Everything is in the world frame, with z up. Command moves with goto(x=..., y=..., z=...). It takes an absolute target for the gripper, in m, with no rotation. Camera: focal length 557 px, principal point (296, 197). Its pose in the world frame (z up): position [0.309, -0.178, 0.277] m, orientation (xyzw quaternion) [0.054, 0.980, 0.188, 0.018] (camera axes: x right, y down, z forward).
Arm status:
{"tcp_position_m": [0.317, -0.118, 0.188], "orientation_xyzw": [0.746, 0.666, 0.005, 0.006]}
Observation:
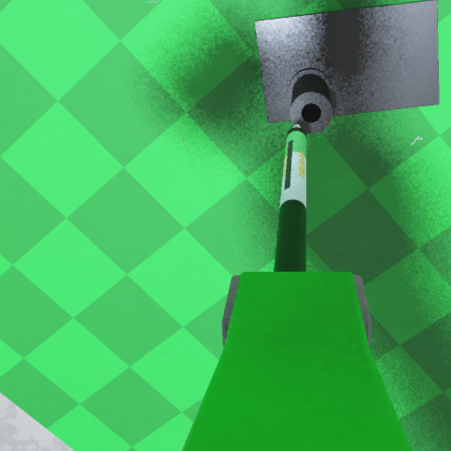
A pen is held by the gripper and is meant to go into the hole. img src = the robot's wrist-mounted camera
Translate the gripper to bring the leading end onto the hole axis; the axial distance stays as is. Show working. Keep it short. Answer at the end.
Now at [0.317, -0.118, 0.188]
Move by [-0.006, 0.000, 0.000]
x: 0.317 - 0.006 = 0.311
y: -0.118 + 0.000 = -0.118
z: 0.188 + 0.000 = 0.188
Answer: goto(x=0.311, y=-0.118, z=0.188)
